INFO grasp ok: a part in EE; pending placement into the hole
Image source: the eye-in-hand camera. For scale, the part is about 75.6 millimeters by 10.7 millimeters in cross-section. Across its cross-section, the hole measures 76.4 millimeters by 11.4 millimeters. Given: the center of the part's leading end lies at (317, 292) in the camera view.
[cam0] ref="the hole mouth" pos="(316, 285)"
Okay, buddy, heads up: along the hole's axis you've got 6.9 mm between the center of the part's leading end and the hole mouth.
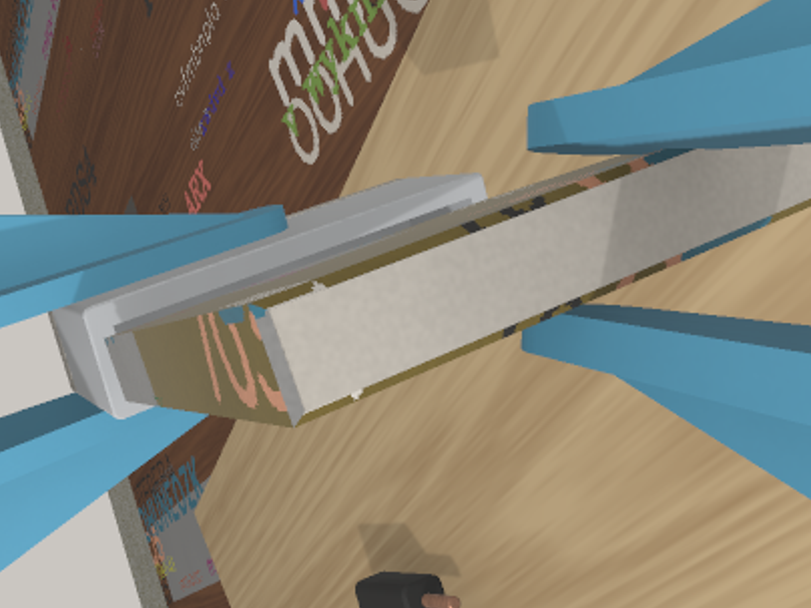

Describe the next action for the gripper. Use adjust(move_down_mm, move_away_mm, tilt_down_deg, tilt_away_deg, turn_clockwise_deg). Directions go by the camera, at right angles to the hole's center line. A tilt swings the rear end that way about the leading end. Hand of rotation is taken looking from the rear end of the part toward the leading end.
adjust(-1.3, 3.3, 7, 9, 1)
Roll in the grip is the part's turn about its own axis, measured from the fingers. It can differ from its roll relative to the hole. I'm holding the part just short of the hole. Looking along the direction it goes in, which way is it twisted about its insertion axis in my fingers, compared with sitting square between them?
Counterclockwise
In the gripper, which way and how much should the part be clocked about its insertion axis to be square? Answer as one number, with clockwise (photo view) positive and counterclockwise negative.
19.1°
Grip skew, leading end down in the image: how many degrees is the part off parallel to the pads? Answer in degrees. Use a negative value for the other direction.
9.0
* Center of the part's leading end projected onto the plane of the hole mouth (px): (299, 290)
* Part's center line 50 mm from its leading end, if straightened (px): (503, 318)
